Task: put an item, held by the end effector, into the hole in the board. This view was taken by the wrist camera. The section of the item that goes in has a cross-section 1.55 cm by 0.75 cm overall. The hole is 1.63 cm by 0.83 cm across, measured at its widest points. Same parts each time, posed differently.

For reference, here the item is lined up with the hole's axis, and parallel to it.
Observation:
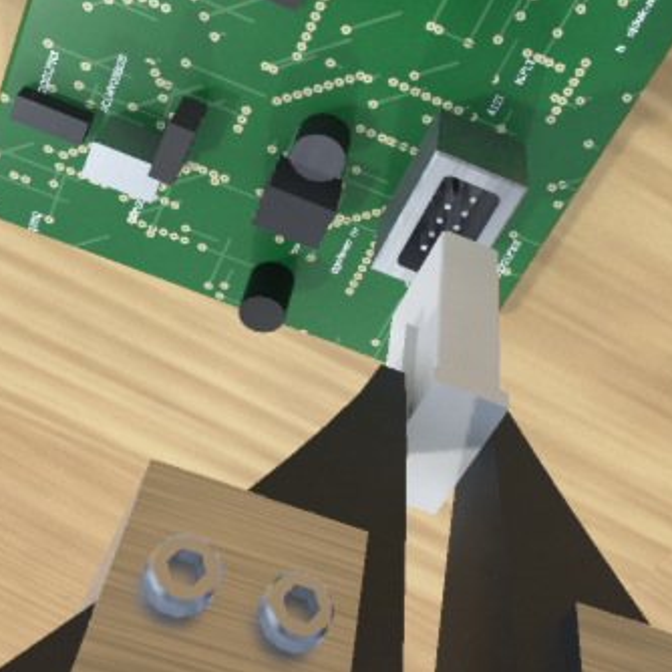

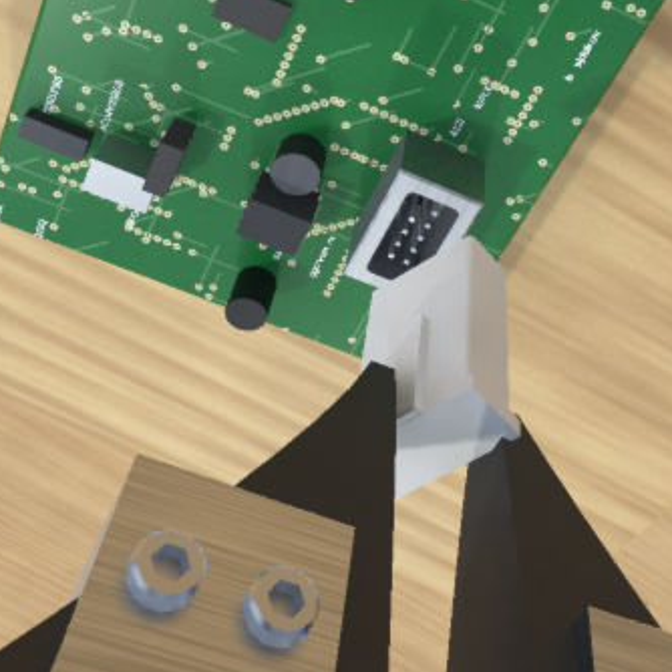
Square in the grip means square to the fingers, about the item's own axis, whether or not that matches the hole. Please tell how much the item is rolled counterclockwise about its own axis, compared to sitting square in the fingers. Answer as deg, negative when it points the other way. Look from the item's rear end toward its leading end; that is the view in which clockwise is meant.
-27.5
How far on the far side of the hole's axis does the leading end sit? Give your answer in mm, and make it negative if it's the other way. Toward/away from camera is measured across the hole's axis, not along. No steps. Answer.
-11
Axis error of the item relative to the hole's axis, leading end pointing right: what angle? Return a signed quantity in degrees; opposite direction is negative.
-0.7

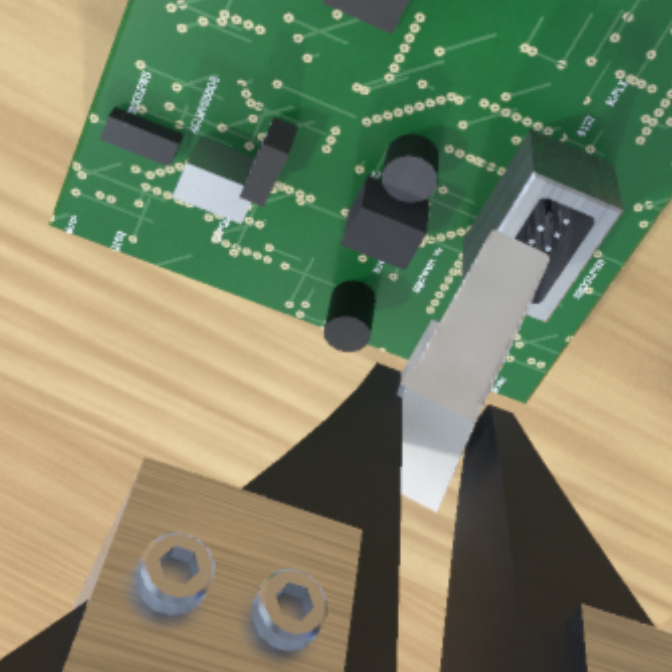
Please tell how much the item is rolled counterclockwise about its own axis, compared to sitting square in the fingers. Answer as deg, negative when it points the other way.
+12.3
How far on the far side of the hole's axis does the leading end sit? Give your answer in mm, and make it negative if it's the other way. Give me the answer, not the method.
-4
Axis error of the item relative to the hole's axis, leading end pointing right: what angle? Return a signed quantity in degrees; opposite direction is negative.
+21.0

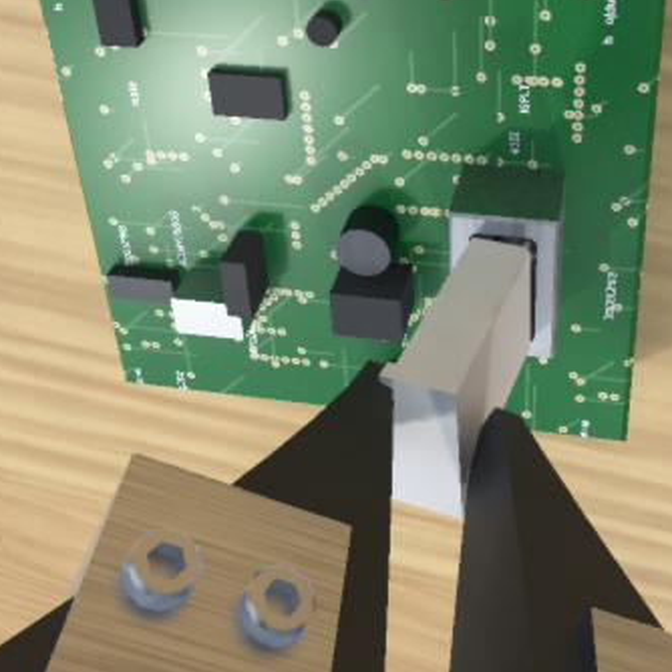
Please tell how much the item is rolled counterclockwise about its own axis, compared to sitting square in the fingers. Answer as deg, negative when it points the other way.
+29.3
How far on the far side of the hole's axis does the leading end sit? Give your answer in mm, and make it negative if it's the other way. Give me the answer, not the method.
0
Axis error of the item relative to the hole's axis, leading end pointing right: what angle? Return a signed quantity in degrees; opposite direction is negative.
+10.7

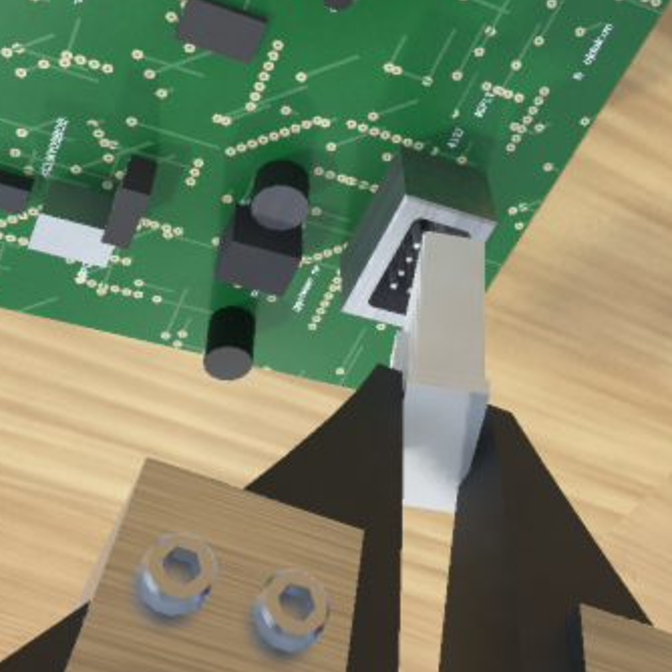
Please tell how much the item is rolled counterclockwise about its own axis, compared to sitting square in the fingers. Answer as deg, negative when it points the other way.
+15.1
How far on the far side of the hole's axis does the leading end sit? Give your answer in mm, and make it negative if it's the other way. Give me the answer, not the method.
-5
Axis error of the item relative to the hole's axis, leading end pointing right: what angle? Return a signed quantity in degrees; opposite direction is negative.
+7.8

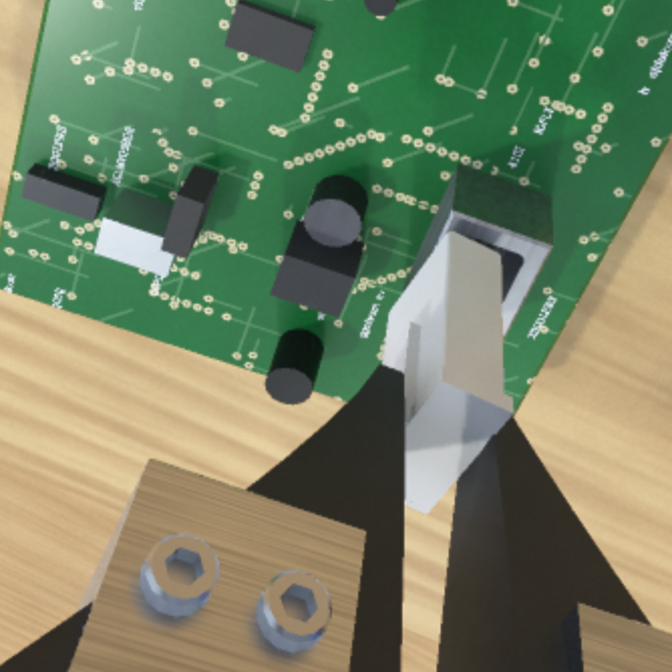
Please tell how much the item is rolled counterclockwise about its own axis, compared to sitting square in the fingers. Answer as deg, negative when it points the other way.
-4.8
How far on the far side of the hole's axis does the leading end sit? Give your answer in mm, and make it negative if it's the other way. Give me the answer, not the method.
-2
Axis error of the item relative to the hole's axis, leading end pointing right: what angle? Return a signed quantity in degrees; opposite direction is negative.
-2.5

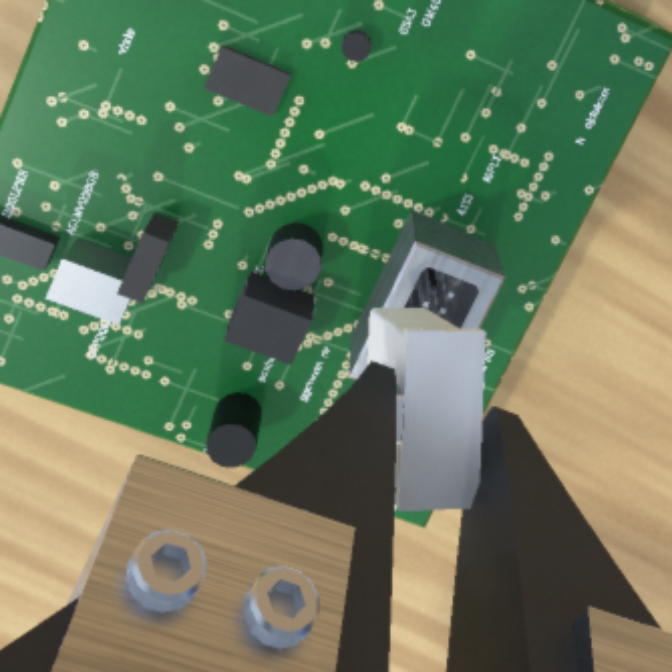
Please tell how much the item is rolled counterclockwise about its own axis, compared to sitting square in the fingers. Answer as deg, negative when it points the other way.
+19.5
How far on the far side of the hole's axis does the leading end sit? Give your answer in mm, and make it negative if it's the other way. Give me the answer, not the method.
+1
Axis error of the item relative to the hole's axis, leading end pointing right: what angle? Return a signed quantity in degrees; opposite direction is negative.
-10.4

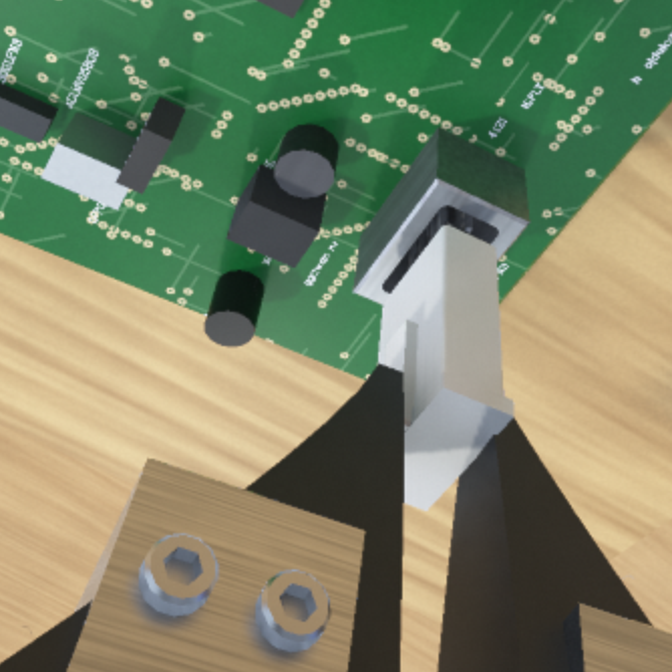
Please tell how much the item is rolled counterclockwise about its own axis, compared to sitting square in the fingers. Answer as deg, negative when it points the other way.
-5.4
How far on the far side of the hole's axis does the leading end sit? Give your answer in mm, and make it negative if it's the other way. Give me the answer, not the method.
0
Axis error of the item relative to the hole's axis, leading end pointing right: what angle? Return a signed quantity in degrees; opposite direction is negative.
-0.1
